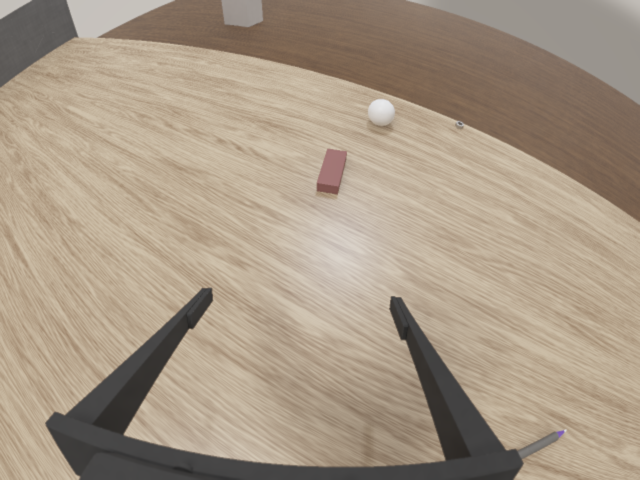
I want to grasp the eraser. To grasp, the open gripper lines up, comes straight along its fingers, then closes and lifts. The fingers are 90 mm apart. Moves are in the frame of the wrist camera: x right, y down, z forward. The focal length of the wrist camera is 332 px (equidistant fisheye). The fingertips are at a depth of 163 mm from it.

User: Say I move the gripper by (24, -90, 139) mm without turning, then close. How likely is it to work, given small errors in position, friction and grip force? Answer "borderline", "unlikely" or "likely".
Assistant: likely

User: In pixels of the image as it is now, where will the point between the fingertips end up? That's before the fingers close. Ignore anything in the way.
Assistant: (335, 174)

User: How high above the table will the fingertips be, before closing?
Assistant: 9 mm

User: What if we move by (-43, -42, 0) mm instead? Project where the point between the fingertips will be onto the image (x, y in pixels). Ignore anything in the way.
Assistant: (215, 215)

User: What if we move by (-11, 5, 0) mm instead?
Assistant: (277, 309)

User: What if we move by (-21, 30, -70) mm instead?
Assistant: (225, 424)

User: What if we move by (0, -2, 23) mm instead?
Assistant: (302, 288)

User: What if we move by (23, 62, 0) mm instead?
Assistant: (343, 410)

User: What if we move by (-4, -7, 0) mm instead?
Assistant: (290, 286)

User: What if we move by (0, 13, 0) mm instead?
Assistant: (300, 324)
